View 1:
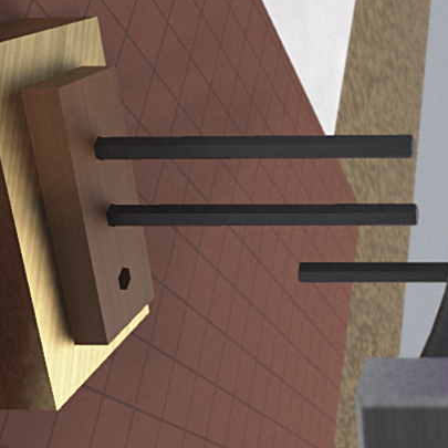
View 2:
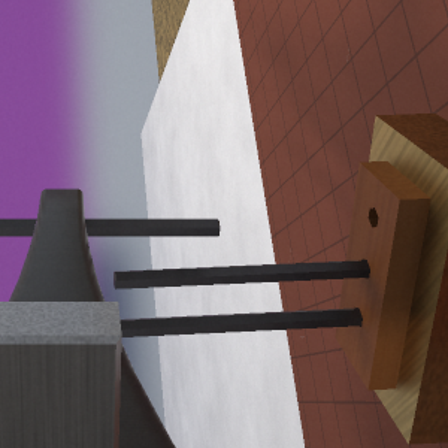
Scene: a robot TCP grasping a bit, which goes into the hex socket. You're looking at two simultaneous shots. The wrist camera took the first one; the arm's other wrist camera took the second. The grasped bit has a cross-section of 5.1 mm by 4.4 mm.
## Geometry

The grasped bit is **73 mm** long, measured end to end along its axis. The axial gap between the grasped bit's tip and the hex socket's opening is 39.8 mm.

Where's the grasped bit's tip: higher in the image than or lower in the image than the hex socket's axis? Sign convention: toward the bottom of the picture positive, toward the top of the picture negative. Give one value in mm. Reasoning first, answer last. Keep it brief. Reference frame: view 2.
Tip at [218, 227], hex socket at [373, 217]
Gap along the axis ≈ 39.8 mm
Pushed straight in, it lands at [371, 221]
Its miss has a component of 3.4 px toward the bottom of the picture
Scale that way ≈ 3.96 px/mm
Offset = 3.4 / 3.96 = 0.9 mm
Answer: 0.9

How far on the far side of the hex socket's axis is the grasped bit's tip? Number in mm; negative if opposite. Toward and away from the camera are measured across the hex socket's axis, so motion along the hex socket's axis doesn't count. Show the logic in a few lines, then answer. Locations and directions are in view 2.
View 2: tip at [218, 227], hex socket at [373, 217]
View 1: tip at [300, 272], hex socket at [124, 278]
Let g be the gap along the axis, d the offset away from view 2's camera, and s the offset downward in view 2
s ≈ 0.9 mm
In view 2 it looks 36.5 mm out along the axis: 0.9 g + 0.43 d = 36.5
In view 1 it looks -1.5 mm across the axis (down is positive): -0.84 d - 0.54 s = -1.5
Solving: g = 40.0 mm, d = 1.2 mm
Answer: 1.2

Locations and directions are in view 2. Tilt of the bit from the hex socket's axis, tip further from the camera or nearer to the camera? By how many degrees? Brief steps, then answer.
If it were straight, the bit would be seen about 76° from end-on
It's seen about 78° from end-on
Its rear end leans 78 - 76 = 2° further from the camera, so its tip points nearer to the camera
Answer: 2° nearer

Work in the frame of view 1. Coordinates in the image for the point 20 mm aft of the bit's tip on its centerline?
[390, 272]

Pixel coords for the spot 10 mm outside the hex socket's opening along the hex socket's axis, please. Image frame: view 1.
[168, 278]

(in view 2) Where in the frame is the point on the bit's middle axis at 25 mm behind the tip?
[120, 227]

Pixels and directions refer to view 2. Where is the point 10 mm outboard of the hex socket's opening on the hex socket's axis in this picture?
[334, 219]

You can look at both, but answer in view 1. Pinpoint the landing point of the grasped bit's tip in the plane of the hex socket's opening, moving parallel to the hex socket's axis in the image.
[124, 271]
